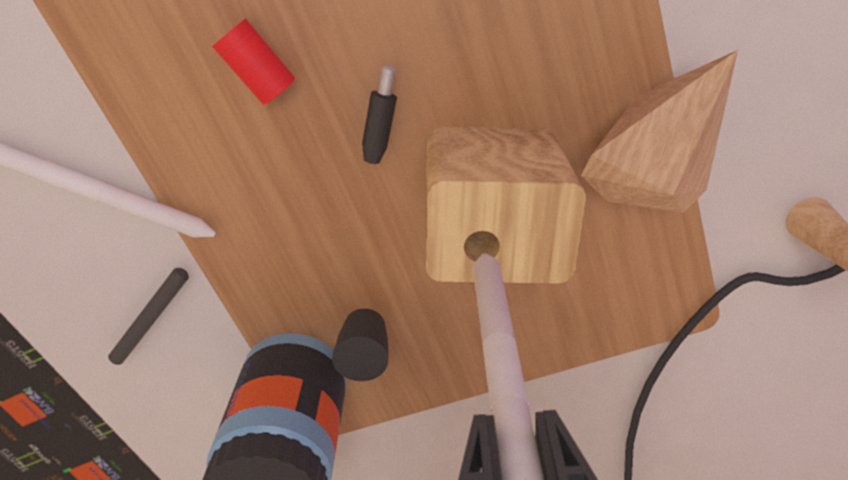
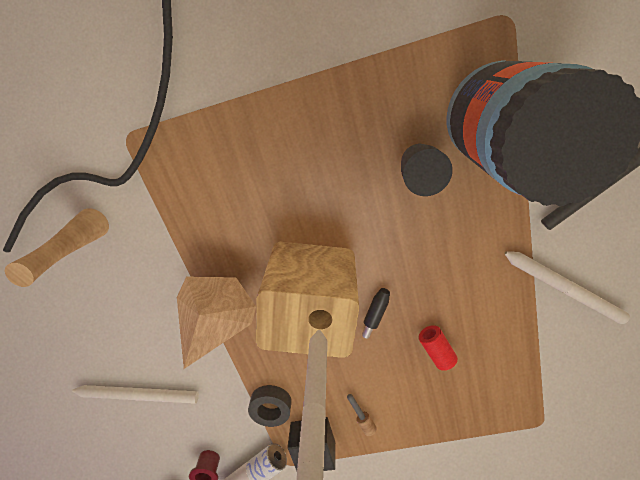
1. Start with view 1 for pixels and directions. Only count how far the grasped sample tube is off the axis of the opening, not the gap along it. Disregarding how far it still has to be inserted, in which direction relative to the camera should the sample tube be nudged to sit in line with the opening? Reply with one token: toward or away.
away
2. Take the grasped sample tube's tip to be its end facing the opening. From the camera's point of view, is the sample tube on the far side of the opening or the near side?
The near side
